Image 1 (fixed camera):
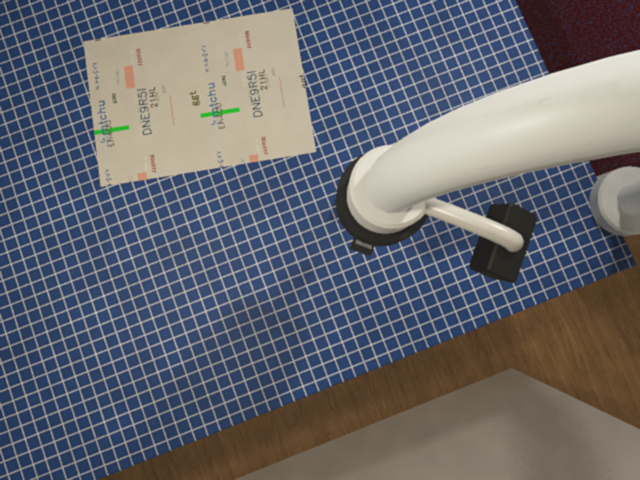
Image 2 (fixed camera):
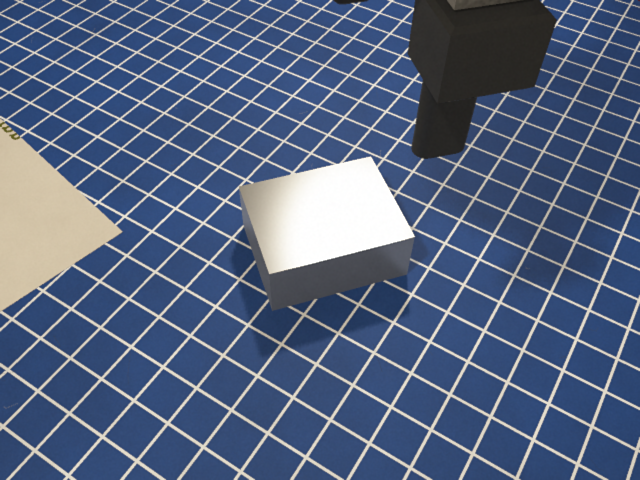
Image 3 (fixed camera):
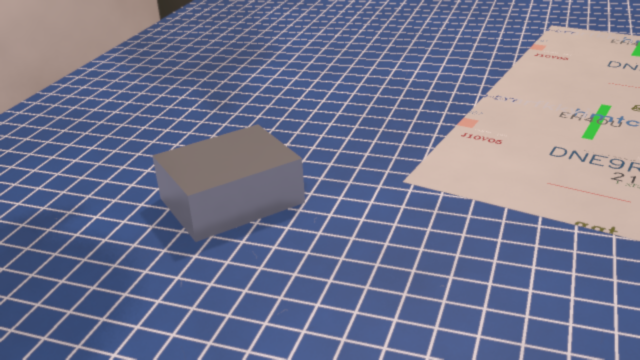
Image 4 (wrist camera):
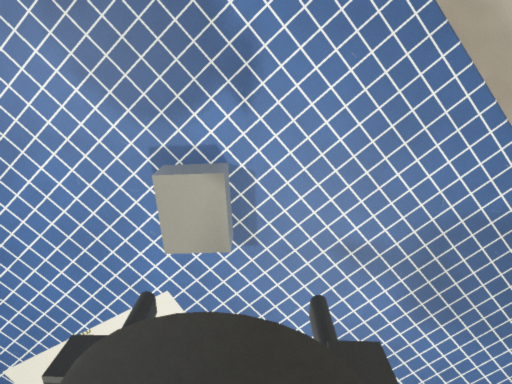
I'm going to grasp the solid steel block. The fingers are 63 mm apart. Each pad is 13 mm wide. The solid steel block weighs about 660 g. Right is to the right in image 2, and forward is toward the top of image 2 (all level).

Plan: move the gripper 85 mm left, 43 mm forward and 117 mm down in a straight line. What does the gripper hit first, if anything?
Nothing
